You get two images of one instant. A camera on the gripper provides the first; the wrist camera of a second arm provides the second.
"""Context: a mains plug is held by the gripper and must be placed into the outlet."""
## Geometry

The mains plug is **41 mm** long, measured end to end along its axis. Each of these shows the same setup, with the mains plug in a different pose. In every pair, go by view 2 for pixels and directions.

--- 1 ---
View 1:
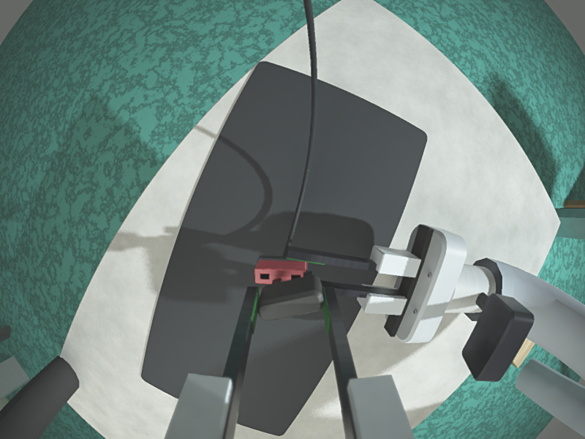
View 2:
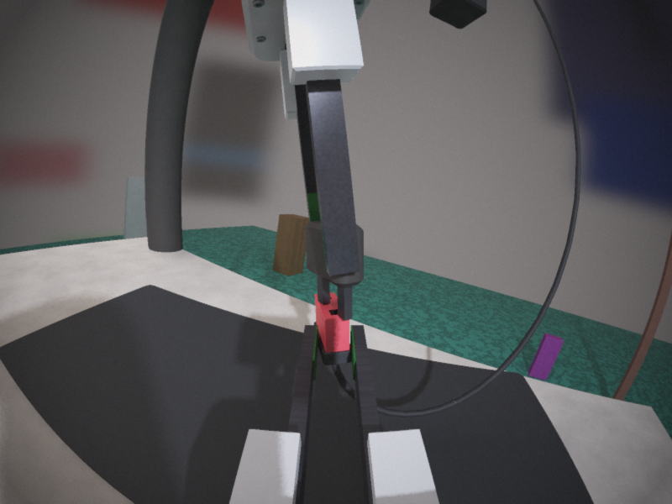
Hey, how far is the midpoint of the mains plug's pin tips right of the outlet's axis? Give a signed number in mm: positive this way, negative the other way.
+2

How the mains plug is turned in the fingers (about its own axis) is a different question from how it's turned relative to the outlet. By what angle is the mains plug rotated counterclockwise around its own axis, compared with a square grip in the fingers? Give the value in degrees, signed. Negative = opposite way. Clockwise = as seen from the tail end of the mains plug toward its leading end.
+16

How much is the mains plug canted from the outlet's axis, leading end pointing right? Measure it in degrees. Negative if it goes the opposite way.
0

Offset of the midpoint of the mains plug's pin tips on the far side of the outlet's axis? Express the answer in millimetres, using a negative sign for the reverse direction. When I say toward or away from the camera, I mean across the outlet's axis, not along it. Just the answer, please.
-9

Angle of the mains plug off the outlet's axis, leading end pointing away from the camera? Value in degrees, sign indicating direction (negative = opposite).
0
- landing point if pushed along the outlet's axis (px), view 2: (333, 310)

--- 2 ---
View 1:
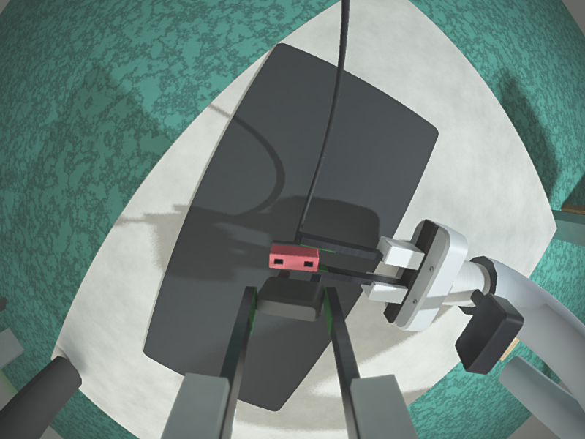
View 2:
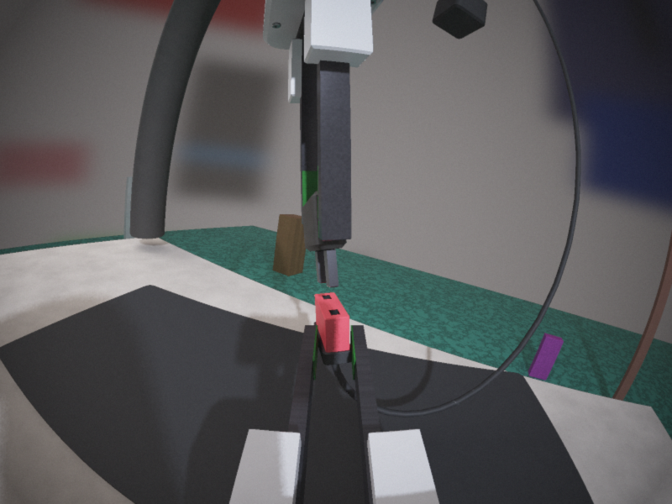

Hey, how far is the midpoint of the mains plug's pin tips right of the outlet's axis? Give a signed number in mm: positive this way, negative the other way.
-1

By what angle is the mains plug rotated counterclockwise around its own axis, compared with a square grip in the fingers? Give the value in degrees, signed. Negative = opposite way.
0

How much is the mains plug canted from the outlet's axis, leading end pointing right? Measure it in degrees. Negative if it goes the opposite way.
+3

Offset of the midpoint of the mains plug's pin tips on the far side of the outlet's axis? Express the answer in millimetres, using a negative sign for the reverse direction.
-6

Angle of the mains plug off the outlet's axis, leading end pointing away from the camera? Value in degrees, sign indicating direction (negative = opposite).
-11
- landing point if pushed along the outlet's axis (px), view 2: (327, 308)

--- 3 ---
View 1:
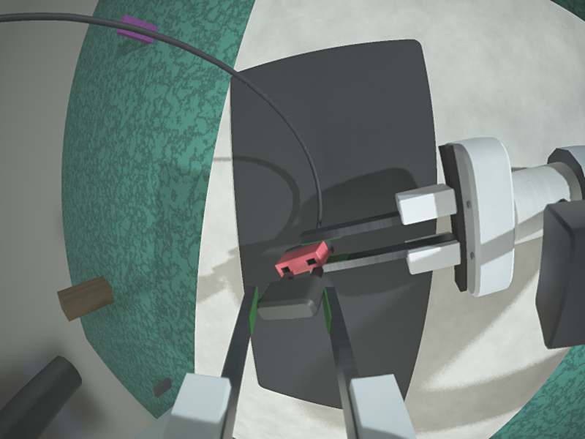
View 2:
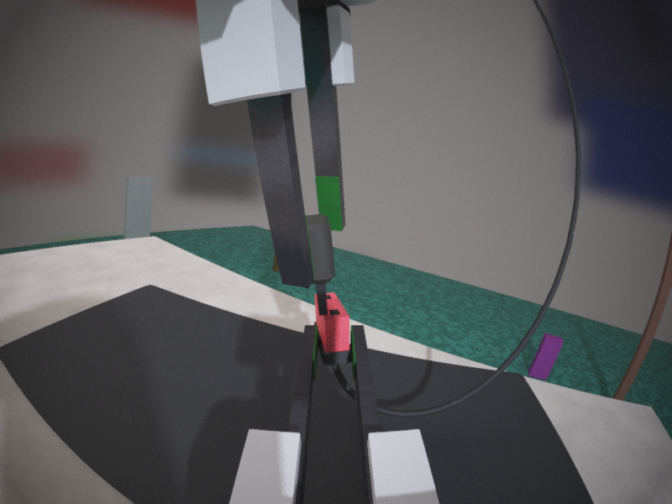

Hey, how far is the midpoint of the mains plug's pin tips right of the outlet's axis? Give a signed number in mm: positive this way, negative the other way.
-4

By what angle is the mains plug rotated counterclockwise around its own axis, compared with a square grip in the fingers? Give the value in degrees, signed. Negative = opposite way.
+24

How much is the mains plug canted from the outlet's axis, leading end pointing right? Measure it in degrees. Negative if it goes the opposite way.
+4

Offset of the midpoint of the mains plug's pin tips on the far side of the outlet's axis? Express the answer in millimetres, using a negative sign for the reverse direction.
-4

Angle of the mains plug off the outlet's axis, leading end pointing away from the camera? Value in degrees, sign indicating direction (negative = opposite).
+4
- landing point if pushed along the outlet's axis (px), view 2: (323, 307)

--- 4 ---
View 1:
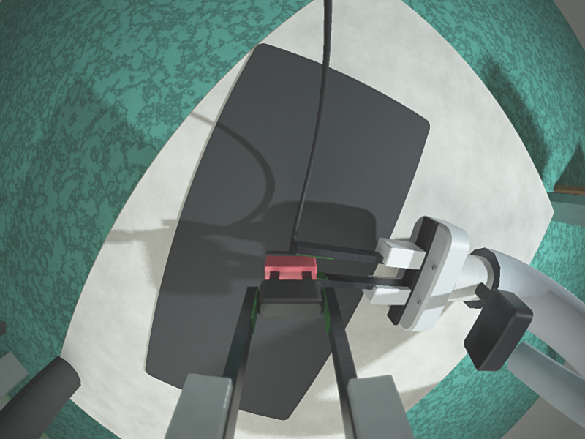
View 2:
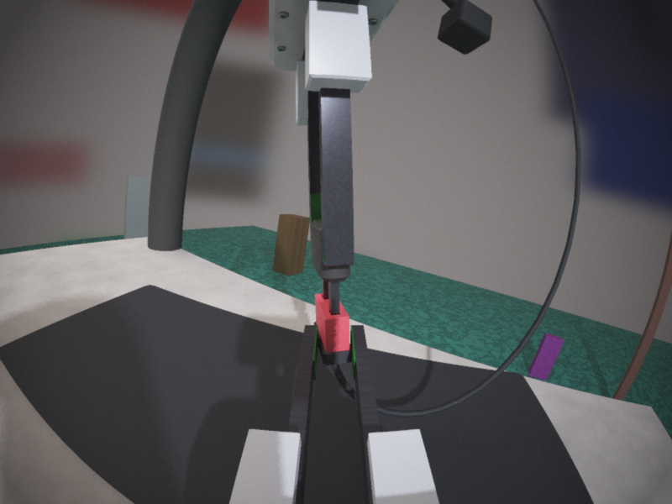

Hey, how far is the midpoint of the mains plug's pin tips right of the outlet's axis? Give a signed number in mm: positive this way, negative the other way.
0

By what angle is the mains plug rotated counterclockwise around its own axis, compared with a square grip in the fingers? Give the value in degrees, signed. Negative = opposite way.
0

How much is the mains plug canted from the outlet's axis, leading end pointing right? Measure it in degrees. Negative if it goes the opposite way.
0

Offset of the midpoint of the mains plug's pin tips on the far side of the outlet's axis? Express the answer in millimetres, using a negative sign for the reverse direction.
0

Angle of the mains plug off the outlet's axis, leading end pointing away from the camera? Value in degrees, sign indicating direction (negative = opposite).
0
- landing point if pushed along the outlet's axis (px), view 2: (330, 304)
